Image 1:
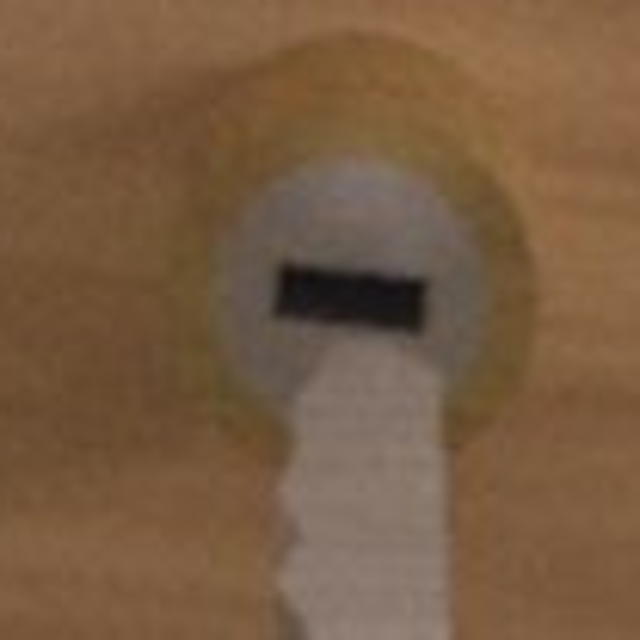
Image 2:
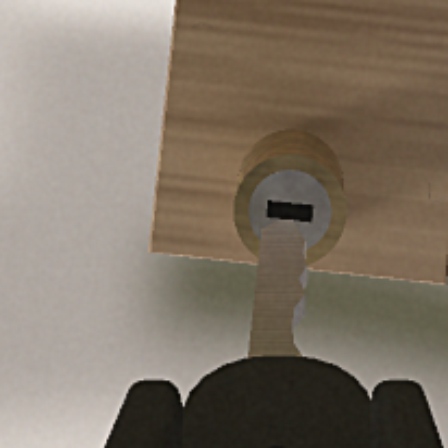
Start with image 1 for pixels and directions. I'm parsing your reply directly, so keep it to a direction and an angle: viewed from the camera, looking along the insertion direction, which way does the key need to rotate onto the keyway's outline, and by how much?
clockwise 6°
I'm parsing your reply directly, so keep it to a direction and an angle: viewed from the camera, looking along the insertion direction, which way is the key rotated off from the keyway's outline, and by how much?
counterclockwise 6°
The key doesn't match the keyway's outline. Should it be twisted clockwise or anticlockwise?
clockwise
